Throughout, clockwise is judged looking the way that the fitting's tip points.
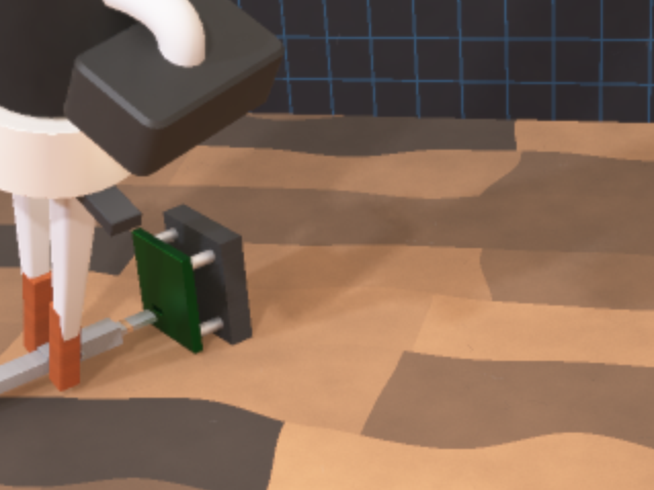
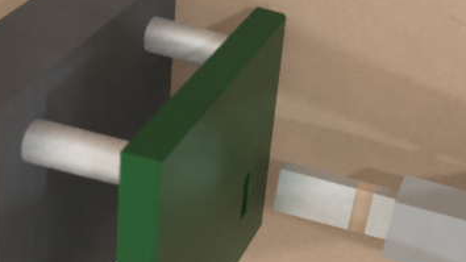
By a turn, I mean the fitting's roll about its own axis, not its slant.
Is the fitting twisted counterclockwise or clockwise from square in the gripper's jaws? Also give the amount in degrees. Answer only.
16 degrees counterclockwise
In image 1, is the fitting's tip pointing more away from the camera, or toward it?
Away
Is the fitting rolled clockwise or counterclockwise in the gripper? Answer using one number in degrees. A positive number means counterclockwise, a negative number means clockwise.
+16
